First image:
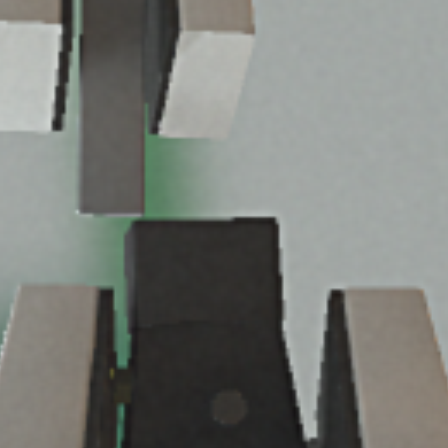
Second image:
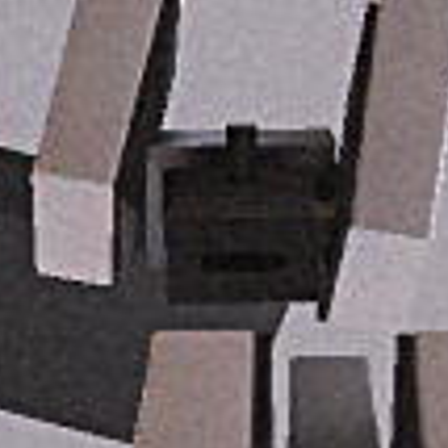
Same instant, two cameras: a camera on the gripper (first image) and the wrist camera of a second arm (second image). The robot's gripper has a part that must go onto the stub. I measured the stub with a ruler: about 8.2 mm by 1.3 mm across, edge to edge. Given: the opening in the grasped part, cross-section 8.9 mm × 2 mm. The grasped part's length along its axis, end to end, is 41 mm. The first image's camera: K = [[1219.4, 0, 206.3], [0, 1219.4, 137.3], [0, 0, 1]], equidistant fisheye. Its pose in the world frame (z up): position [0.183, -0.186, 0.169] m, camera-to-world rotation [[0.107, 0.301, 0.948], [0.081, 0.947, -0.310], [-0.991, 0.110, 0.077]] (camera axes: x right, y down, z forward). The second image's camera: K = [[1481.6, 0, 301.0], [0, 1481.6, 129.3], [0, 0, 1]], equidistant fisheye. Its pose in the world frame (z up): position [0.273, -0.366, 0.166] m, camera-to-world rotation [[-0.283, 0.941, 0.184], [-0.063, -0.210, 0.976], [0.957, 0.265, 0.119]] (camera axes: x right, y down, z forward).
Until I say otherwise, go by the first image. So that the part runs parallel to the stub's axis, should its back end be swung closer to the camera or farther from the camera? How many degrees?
closer, 1°

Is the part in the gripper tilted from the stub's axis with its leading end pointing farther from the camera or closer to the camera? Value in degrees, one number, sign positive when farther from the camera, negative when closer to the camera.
-1

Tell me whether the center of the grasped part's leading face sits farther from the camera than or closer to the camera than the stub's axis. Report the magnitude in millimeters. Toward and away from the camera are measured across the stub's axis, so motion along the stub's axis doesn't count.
closer, 8.5 mm

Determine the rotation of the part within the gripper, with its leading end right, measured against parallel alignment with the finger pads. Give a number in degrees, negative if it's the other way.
-4

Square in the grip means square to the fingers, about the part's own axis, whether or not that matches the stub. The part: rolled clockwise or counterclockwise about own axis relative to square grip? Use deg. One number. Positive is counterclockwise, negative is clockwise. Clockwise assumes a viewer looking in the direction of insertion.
-10

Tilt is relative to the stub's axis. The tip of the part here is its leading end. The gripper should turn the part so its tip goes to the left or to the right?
So the tip goes to the right.

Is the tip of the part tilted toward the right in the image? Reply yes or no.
no
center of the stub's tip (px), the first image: (111, 215)
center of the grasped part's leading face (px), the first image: (199, 226)
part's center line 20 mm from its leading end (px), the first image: (208, 404)
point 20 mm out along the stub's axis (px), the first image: (110, 382)
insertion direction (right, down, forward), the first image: [-0.01, -0.96, 0.29]
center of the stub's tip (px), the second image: (329, 361)
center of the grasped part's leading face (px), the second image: (243, 262)
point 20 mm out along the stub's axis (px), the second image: (326, 304)
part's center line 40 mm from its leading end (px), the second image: (241, 185)
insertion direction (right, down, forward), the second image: [0.00, 0.18, -0.98]
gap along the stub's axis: 3.3 mm
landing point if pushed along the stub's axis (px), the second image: (242, 271)
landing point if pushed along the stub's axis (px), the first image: (198, 198)
